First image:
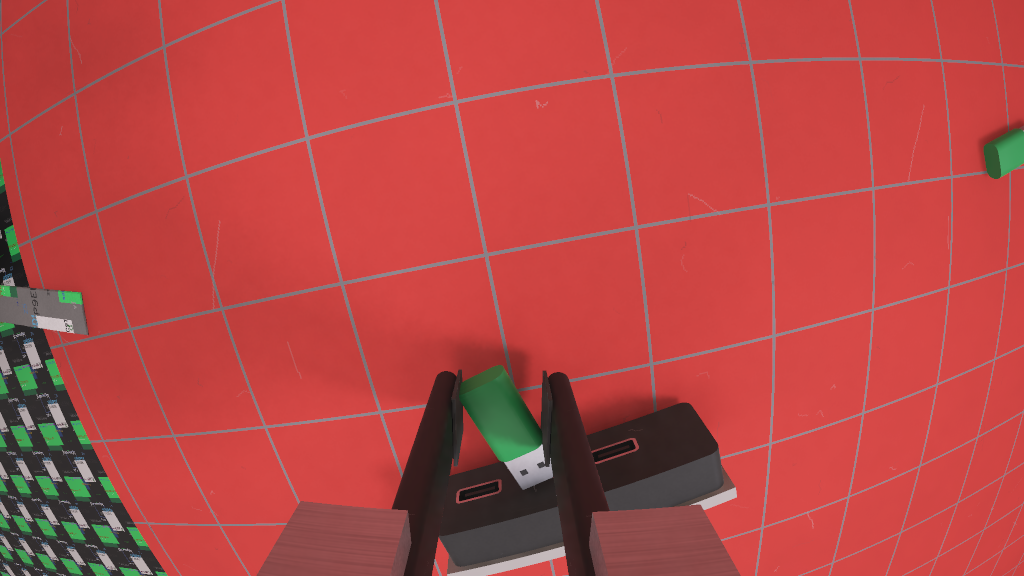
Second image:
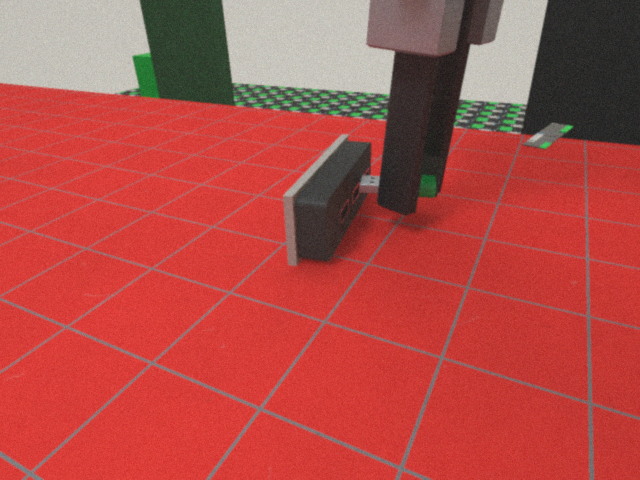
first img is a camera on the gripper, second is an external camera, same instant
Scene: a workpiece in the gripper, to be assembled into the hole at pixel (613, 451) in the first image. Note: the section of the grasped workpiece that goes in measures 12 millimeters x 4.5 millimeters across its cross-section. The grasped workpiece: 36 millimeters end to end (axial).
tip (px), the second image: [360, 183]
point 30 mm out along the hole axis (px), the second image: [409, 218]
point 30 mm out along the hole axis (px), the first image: [586, 364]
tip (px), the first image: [541, 478]

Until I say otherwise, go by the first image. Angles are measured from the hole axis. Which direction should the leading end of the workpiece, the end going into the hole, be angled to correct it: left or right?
left

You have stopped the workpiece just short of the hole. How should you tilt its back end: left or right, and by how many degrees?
Right, 9°

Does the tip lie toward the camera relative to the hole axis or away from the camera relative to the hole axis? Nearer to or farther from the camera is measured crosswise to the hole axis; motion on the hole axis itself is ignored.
toward

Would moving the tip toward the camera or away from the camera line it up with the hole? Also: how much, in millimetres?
away, 3.4 mm
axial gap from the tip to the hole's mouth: 2.1 mm
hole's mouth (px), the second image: [344, 210]
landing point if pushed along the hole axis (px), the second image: [356, 183]
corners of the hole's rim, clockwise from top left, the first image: [591, 452], [632, 439], [636, 448], [594, 462]
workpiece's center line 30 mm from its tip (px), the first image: [490, 397]
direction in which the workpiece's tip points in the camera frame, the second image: [-0.99, -0.06, 0.16]

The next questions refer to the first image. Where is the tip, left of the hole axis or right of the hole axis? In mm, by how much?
left, 22.2 mm

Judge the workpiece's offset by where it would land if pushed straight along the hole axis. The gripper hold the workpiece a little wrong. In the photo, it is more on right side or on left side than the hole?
Left side
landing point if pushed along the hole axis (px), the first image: [543, 483]
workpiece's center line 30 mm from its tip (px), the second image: [422, 186]

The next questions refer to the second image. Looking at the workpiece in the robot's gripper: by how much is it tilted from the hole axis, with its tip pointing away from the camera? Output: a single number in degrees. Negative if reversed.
-8

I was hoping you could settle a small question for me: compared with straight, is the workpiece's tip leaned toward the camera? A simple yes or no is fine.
Yes

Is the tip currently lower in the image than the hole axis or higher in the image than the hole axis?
higher
